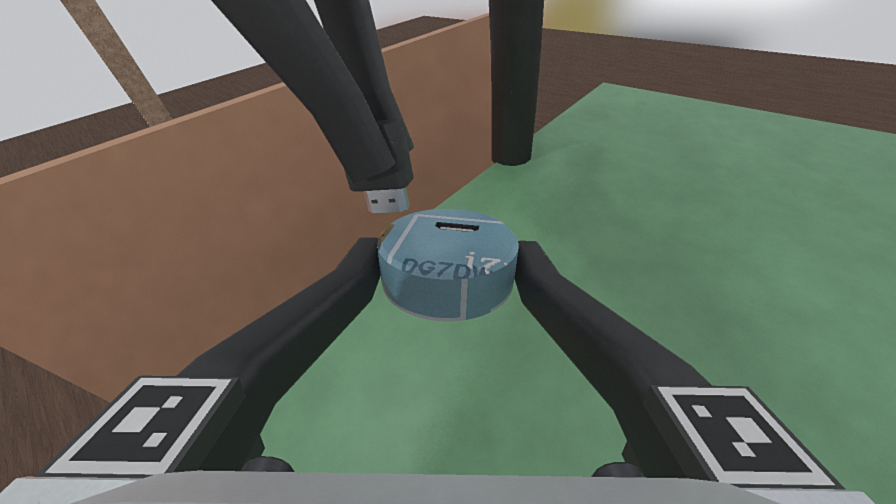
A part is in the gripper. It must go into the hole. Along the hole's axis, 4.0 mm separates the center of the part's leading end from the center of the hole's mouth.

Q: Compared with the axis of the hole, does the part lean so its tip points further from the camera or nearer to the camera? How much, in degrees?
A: nearer, 1 deg
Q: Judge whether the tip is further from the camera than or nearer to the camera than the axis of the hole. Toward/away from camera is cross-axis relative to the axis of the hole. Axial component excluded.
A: further
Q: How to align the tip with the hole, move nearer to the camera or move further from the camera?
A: nearer
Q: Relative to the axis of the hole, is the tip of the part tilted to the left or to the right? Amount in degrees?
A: right, 8 deg
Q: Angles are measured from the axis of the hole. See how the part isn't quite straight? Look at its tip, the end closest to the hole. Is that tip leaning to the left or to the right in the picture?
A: Right
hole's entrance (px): (456, 227)
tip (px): (388, 210)
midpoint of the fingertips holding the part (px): (386, 163)
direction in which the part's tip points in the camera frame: [0.13, 0.87, 0.48]
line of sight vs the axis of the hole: 63 deg
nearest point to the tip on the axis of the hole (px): (457, 216)
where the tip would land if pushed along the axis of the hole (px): (389, 220)
